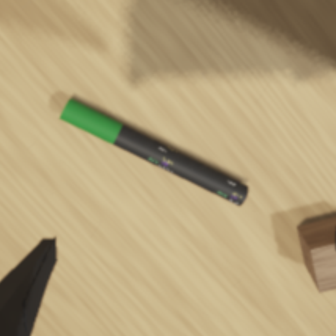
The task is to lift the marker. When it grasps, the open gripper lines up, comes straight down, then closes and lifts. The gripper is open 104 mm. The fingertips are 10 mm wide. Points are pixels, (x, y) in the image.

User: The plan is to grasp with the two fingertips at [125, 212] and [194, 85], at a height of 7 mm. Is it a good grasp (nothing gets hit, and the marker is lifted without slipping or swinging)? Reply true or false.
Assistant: true
